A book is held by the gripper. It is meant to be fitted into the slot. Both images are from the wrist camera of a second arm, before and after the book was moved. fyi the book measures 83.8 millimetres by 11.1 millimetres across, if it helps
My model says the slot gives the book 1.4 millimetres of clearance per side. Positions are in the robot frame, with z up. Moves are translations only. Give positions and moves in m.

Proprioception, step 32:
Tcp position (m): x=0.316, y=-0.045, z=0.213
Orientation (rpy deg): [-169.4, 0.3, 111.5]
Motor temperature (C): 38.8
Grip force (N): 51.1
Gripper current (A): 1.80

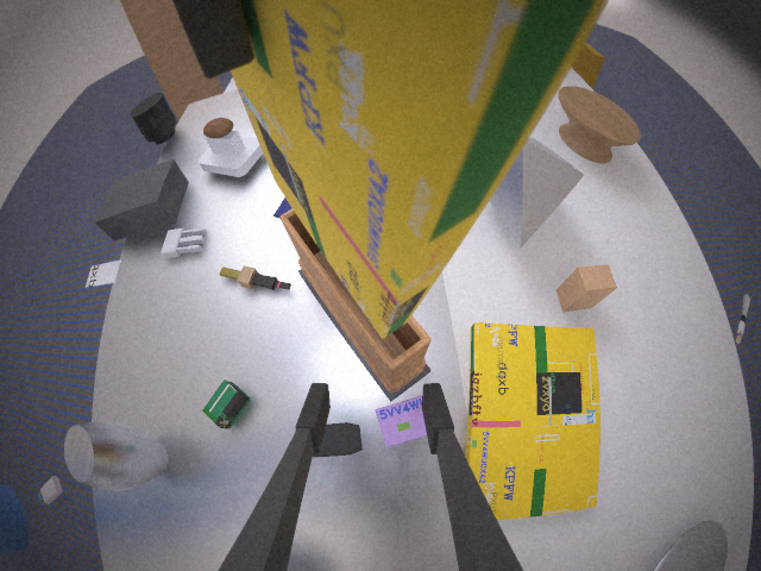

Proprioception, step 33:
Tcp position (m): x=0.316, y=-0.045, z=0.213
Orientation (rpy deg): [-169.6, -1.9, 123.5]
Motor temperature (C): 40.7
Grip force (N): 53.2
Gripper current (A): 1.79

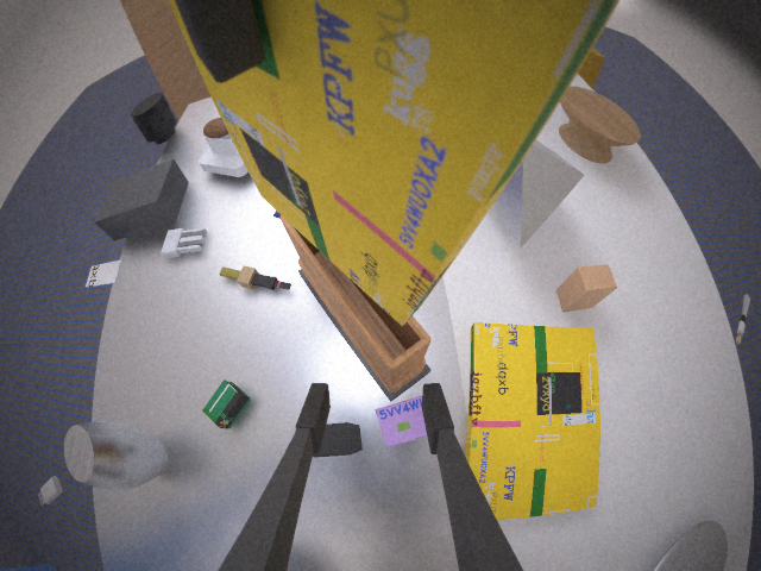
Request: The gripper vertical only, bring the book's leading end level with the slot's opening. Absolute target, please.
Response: x=0.316, y=-0.045, z=0.201

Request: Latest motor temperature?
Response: 40.7 C
